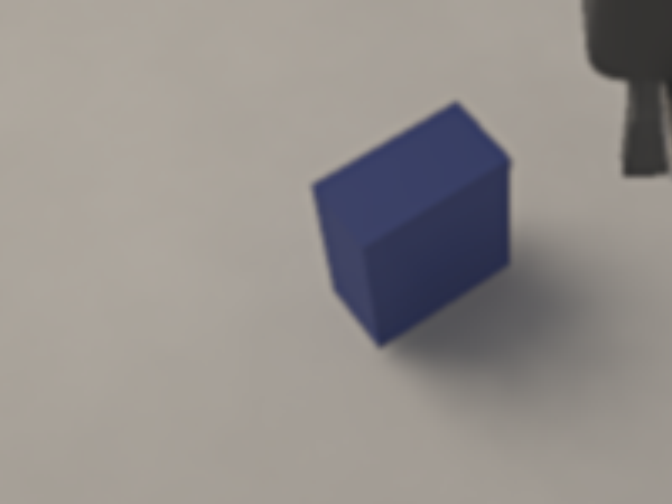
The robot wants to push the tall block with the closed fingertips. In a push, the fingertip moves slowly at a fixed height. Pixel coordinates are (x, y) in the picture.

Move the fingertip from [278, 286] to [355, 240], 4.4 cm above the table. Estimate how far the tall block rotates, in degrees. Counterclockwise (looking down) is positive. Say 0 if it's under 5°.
0

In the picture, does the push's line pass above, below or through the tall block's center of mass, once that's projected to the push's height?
Through it
